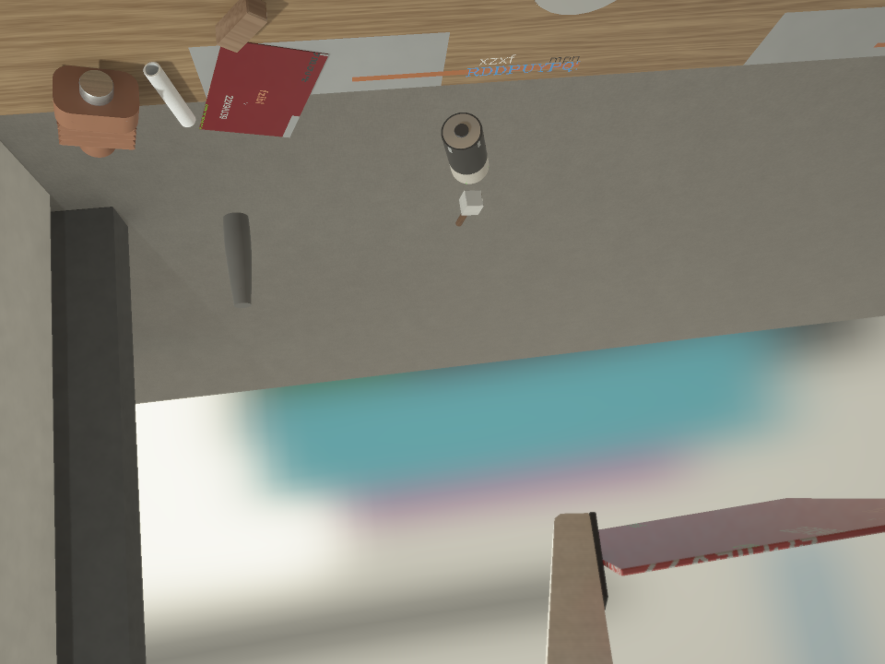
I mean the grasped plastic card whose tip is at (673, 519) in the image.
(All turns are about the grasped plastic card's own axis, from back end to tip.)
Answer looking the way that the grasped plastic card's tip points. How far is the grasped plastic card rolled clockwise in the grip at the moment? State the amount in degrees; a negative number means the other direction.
-8
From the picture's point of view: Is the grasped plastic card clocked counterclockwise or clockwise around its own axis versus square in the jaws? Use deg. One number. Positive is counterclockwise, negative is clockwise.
8
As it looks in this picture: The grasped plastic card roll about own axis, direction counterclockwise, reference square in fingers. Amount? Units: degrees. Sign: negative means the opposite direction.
8
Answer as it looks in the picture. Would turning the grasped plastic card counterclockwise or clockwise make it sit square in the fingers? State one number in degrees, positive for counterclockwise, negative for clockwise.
-8
